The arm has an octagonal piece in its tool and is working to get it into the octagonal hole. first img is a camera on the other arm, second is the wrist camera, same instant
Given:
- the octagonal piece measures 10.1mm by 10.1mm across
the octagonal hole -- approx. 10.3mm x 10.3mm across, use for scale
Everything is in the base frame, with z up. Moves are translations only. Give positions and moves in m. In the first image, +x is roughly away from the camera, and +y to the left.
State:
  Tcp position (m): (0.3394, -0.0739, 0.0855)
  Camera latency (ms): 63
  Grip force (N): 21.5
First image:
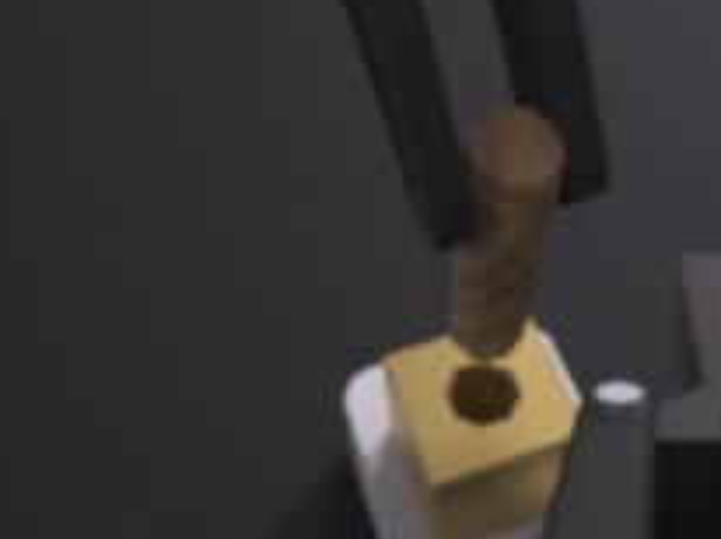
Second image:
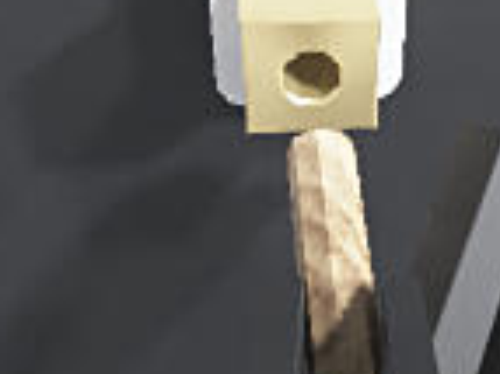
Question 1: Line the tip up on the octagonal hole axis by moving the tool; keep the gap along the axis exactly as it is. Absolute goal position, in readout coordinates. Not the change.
(0.3407, -0.0732, 0.0855)
